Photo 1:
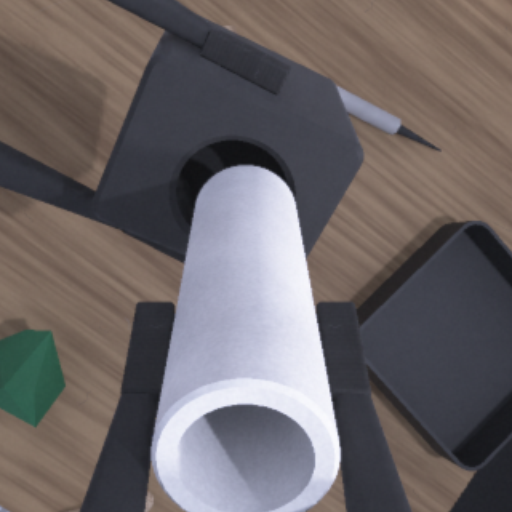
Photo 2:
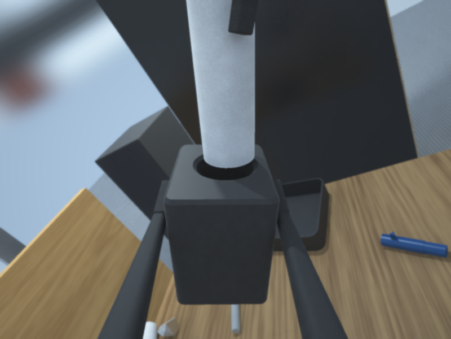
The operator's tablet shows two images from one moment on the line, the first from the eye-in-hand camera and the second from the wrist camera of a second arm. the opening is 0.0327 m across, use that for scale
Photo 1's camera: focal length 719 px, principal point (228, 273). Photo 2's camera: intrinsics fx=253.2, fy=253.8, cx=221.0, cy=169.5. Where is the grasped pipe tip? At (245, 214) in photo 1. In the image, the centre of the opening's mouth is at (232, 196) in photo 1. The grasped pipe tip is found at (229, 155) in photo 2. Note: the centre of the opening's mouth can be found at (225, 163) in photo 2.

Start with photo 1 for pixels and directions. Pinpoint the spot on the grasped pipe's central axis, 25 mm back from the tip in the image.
(245, 249)
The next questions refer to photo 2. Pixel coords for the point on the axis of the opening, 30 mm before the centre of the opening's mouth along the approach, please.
(225, 110)
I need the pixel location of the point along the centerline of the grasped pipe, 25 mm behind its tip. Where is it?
(226, 113)
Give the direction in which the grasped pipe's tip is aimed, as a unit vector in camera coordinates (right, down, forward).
[0.06, 0.86, 0.50]
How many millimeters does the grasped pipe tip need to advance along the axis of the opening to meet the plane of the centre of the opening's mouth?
3 mm
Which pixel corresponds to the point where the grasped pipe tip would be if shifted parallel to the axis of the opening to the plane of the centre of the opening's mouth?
(229, 159)
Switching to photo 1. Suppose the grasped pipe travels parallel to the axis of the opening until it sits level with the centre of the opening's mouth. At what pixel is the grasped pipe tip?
(245, 210)
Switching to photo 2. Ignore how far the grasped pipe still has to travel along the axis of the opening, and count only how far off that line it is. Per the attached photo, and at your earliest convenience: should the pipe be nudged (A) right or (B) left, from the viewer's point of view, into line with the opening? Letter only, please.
B
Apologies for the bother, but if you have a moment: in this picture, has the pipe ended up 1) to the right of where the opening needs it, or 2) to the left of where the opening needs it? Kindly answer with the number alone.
1
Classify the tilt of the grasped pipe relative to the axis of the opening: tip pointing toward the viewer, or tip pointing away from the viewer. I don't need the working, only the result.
away
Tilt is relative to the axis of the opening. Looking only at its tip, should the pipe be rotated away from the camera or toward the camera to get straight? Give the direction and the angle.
Toward the camera, 2°
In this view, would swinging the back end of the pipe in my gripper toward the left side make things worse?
Yes
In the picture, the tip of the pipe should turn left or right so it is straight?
left
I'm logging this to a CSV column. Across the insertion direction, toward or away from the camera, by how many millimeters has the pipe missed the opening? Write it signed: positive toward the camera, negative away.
-5
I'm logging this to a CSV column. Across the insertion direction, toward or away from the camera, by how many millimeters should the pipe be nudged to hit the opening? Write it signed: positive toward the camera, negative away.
5
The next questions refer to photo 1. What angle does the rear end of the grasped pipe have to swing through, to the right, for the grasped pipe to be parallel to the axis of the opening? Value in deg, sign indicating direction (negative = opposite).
0
